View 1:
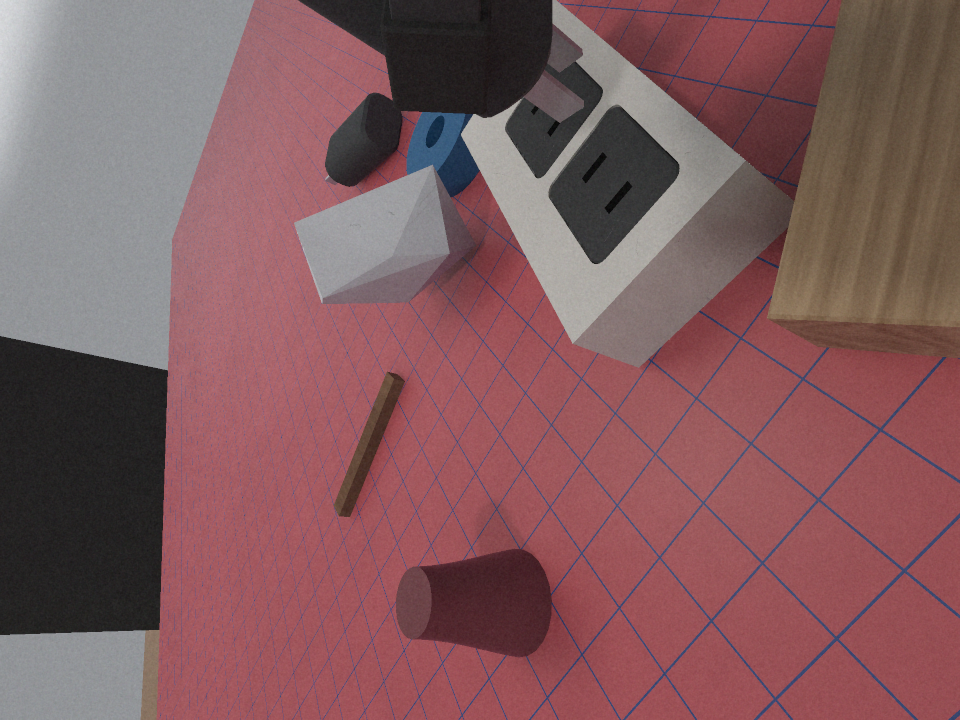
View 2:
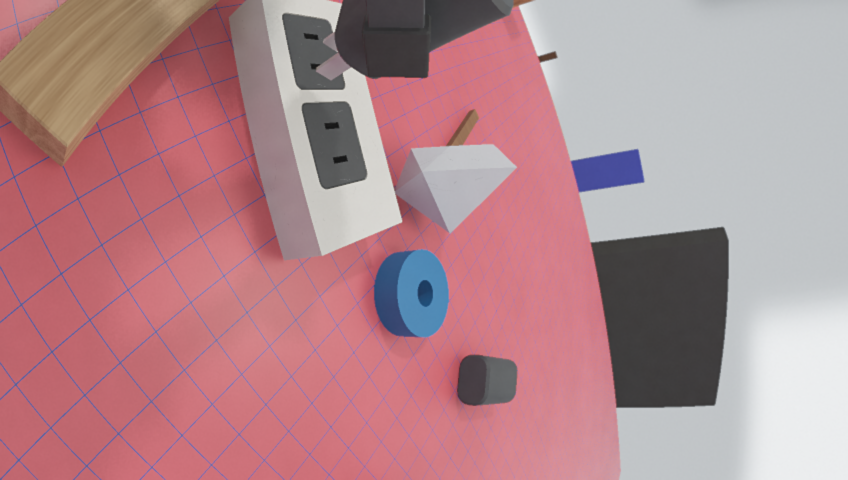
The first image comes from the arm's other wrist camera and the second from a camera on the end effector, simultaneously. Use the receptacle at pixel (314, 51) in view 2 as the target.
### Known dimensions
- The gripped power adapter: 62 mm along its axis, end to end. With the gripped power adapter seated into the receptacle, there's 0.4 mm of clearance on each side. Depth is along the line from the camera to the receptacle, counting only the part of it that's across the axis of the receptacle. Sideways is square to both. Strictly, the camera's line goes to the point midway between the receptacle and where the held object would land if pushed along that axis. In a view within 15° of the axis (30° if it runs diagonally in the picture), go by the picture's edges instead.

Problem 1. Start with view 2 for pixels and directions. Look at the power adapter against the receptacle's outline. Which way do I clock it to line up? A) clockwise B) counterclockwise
B
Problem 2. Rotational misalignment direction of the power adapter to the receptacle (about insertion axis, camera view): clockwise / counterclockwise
clockwise
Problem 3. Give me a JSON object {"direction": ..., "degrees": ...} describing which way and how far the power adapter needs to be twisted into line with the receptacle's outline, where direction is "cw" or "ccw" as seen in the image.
{"direction": "ccw", "degrees": 31}
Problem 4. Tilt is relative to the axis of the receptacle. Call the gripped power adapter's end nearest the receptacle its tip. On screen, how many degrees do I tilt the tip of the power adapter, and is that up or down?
4°, up
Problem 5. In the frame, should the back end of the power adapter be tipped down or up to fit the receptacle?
down
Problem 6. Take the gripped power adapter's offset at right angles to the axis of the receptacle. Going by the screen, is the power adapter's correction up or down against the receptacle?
The correction is up on the screen.
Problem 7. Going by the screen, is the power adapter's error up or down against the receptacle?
The error is down on the screen.
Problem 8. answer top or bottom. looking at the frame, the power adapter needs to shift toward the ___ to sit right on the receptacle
top
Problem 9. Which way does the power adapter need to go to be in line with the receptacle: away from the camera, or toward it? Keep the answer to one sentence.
It needs to go away from the camera.
